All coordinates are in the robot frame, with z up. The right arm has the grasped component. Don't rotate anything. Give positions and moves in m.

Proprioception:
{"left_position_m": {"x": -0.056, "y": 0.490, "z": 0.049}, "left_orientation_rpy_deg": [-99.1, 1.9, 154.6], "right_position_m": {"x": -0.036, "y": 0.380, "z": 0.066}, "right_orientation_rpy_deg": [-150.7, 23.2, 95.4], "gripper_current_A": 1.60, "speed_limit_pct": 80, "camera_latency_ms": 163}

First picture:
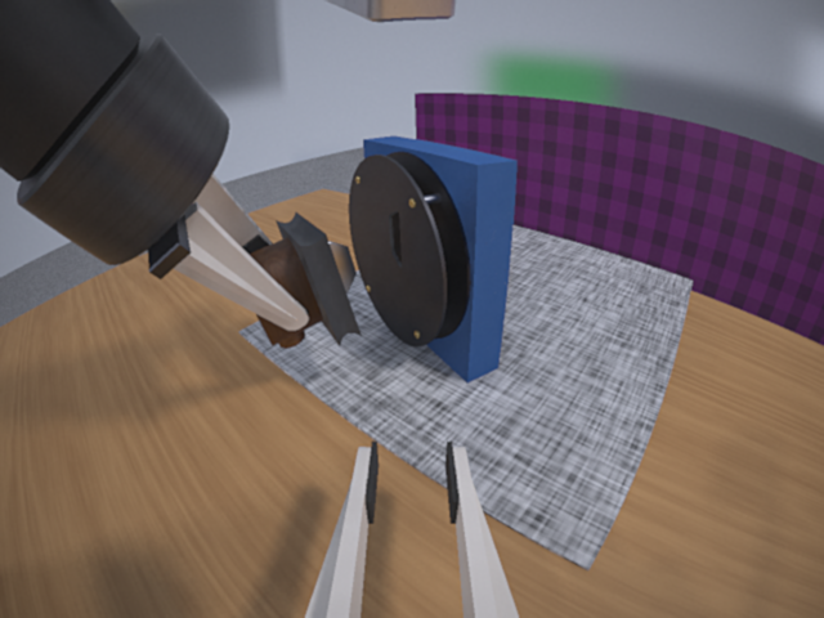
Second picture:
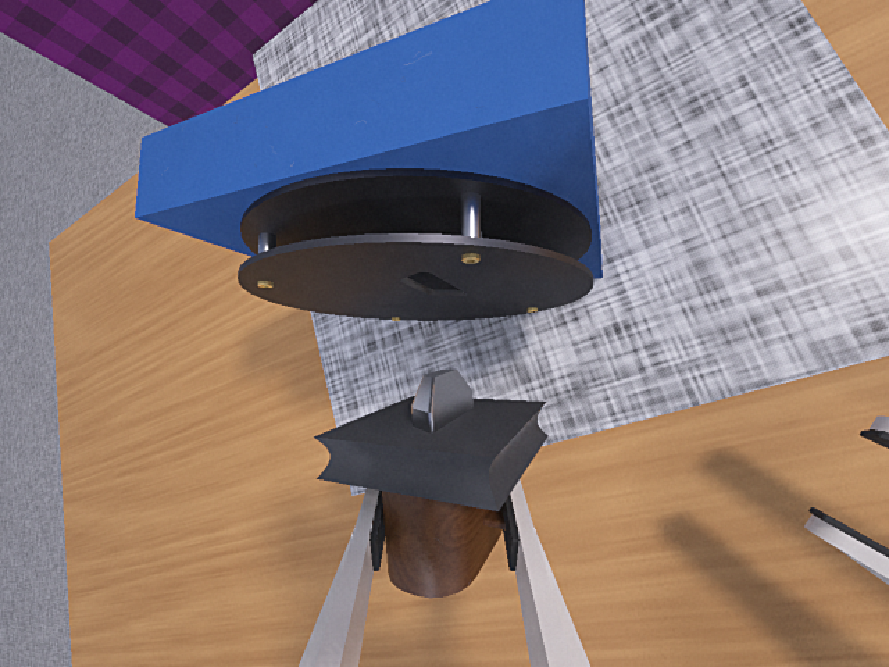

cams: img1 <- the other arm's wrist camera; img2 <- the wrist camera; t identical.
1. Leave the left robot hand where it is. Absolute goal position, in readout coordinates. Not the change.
{"x": -0.056, "y": 0.490, "z": 0.049}
